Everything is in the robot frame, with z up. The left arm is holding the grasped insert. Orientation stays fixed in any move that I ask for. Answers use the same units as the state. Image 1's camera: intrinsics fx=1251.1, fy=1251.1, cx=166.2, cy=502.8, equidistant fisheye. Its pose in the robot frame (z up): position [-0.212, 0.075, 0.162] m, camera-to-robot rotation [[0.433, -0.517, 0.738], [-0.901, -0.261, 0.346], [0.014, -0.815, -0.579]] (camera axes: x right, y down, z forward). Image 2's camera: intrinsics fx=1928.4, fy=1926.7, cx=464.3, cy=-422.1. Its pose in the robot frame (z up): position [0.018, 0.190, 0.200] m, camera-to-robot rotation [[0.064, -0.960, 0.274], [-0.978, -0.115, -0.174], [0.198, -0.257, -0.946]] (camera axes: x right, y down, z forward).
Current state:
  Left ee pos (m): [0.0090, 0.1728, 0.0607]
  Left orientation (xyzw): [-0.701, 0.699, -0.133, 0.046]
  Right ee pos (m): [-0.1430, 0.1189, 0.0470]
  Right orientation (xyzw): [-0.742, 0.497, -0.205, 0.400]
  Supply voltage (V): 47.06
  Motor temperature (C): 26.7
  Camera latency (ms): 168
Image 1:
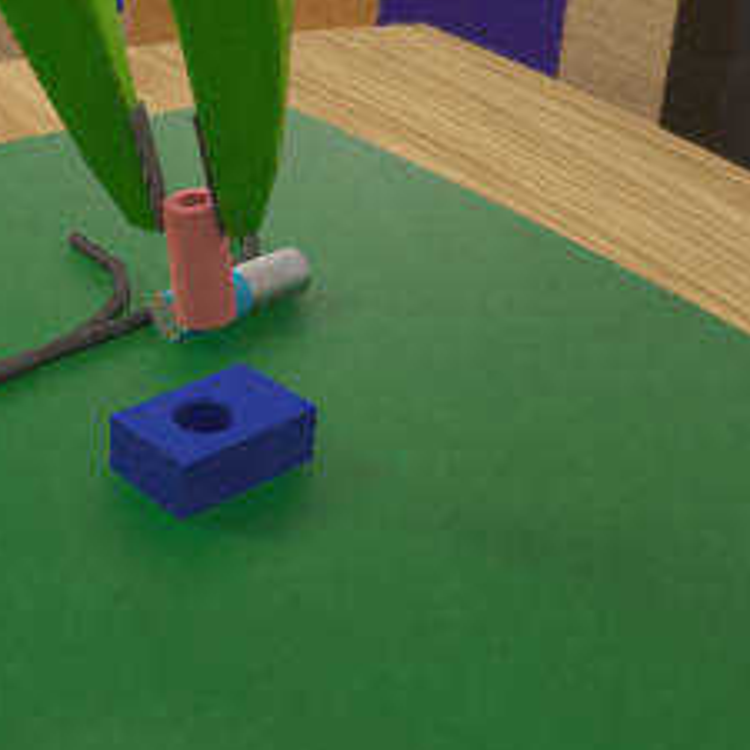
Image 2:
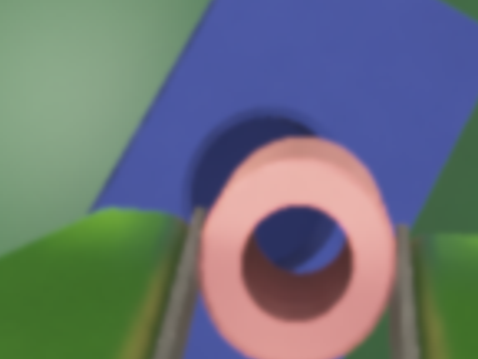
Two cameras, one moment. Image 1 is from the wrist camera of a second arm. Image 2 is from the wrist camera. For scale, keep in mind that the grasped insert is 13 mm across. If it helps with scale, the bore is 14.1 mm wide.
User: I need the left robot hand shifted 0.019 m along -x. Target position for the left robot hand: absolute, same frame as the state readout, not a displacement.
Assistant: [-0.0100, 0.1728, 0.0607]
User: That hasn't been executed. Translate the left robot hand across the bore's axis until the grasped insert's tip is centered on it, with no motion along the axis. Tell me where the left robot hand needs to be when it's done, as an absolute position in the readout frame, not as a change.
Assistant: [0.0099, 0.1729, 0.0607]
